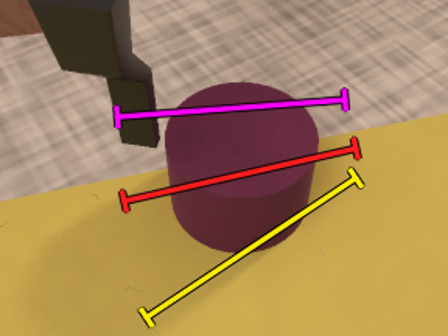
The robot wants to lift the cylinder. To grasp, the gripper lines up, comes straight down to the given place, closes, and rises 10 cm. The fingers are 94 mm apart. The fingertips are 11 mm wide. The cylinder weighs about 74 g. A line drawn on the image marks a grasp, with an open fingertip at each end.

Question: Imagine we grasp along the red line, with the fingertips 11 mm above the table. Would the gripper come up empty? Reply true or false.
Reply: false
